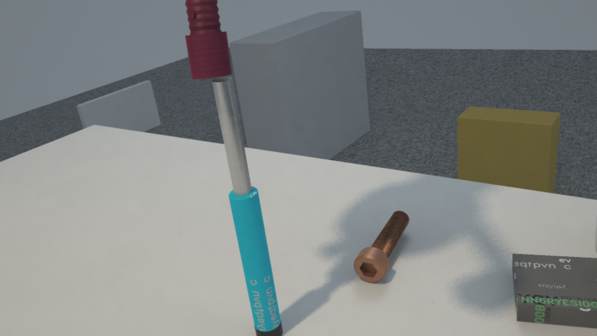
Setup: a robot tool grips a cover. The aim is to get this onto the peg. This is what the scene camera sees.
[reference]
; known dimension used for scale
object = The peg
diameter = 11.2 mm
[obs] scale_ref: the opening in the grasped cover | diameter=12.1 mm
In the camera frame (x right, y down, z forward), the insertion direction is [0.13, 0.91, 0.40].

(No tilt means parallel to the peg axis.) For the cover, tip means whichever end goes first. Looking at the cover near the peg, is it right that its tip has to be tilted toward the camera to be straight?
No
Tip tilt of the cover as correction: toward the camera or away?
As correction, the tip should be tilted 8° away from the camera.
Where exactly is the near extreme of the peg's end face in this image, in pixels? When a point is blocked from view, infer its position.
(222, 81)
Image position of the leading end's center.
(212, 76)
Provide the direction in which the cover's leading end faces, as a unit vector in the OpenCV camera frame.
[0.10, 0.96, 0.26]
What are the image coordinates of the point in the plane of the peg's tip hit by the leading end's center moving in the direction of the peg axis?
(213, 81)
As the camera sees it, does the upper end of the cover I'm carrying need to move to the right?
No
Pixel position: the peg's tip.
(221, 79)
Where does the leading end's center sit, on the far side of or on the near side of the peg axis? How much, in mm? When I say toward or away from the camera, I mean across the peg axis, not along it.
Hard to tell from this view: somewhere between 5.0 mm to the near side and 6.0 mm to the far side. I'd look again from closer, or from another side.
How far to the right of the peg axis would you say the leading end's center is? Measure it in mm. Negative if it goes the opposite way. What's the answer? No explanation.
-5.0
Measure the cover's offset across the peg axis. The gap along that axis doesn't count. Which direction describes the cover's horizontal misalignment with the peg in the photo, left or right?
Left
